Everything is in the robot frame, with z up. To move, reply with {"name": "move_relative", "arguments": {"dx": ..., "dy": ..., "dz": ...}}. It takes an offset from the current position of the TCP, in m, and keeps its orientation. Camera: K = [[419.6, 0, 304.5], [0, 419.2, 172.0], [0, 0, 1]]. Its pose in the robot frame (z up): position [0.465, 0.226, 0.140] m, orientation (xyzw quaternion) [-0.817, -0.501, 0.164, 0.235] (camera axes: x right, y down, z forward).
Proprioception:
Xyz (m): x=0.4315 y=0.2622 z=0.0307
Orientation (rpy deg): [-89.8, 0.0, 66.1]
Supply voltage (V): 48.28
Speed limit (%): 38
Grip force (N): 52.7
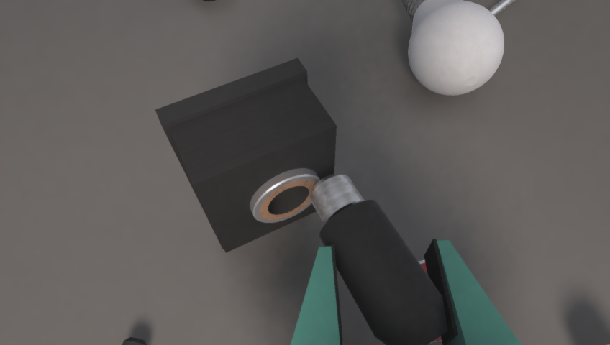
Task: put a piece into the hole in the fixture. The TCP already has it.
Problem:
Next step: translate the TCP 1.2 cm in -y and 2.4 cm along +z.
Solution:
{"name": "move_relative", "arguments": {"dx": 0.0000, "dy": -0.0120, "dz": 0.0240}}
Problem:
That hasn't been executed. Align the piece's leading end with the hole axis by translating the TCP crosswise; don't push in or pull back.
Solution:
{"name": "move_relative", "arguments": {"dx": 0.0000, "dy": -0.0121, "dz": -0.0037}}
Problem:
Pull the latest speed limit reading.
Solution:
38%
